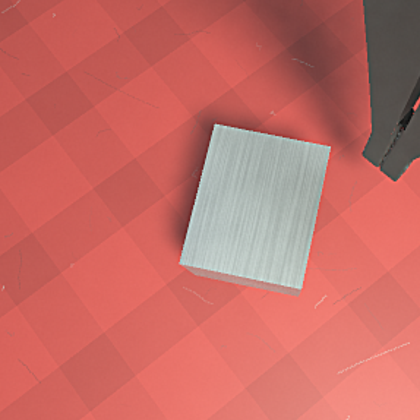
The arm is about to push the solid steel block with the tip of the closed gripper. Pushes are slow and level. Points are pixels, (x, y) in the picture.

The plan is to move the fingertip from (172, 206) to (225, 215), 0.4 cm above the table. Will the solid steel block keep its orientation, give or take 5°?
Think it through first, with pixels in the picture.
In the picture, it goes mostly right.
The center of mass is at (258, 214). Projected to the push's height, it's at (260, 221).
The push's line passes through the center of mass.
Pushing right, through the center of mass, slides it with almost no turn.
Answer: Yes.
